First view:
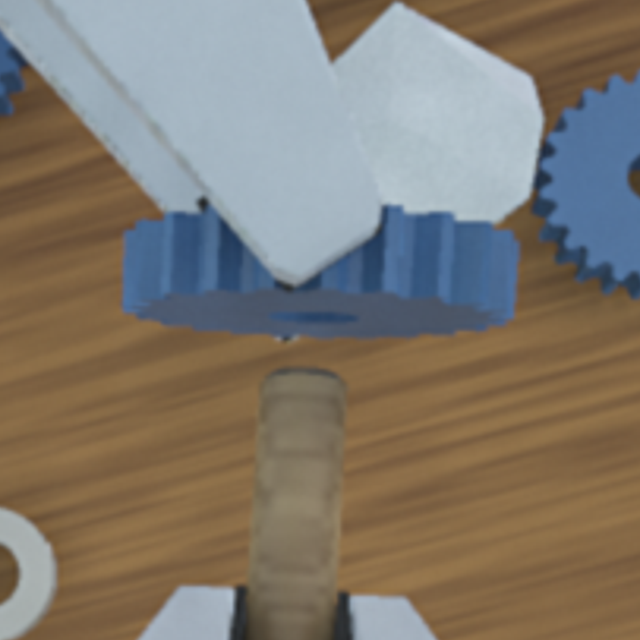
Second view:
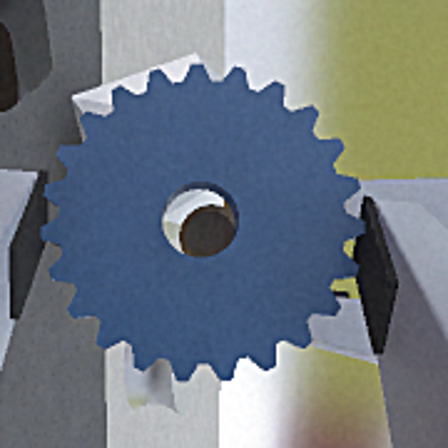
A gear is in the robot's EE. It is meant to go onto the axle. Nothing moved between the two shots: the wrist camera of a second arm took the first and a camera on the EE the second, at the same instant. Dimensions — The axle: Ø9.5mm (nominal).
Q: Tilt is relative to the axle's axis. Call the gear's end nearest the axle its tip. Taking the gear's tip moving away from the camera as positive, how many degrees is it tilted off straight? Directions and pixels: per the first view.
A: 11.0°

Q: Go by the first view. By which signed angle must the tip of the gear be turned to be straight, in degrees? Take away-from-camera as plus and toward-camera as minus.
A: -11.0°

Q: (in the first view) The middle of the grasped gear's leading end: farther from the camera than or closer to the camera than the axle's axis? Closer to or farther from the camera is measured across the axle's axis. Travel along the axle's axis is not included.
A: Farther
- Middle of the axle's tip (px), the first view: [303, 376]
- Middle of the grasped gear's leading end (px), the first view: [313, 317]
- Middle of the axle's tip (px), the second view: [210, 235]
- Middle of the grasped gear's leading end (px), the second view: [198, 225]
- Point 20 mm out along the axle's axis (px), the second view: [185, 218]
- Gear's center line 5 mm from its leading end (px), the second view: [199, 221]
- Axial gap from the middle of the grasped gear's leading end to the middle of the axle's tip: 7 mm
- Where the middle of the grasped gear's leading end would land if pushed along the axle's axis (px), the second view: [206, 230]
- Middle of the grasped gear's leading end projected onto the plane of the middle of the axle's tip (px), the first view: [310, 377]

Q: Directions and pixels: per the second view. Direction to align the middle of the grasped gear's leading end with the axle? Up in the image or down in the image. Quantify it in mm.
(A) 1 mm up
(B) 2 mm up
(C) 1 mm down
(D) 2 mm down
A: C
